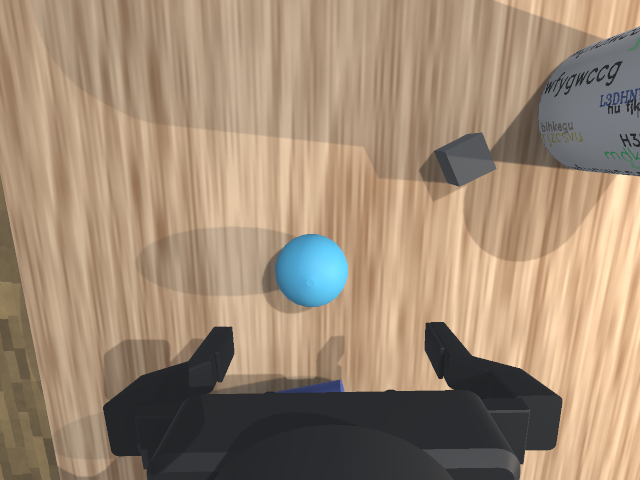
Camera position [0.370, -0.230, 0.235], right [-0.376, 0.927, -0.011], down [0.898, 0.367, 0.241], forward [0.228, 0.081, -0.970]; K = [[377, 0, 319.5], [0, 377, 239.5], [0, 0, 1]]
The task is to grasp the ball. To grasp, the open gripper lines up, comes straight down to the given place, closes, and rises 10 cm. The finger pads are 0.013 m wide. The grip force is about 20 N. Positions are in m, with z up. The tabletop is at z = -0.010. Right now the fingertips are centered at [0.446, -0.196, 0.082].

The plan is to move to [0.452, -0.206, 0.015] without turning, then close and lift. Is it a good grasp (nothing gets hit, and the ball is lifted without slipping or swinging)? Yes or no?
Yes
